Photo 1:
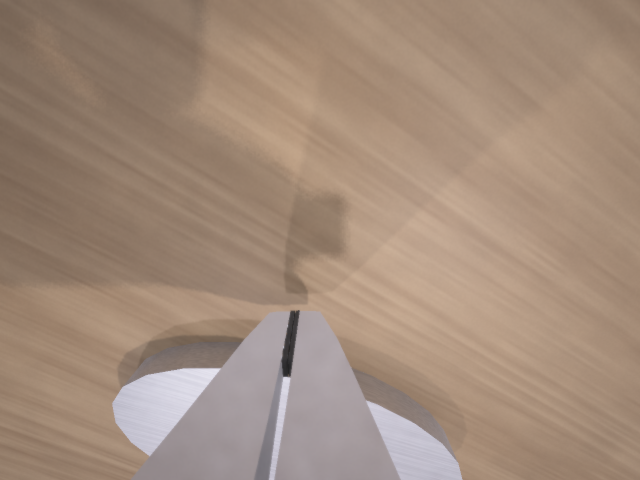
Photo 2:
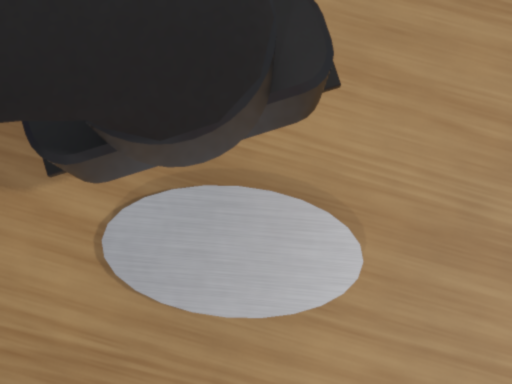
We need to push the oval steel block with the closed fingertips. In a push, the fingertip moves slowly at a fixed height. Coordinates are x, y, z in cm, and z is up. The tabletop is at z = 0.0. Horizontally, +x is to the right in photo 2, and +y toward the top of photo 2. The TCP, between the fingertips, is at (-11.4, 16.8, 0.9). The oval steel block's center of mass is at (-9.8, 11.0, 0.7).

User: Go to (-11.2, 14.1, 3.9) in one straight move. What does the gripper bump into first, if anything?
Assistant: Nothing
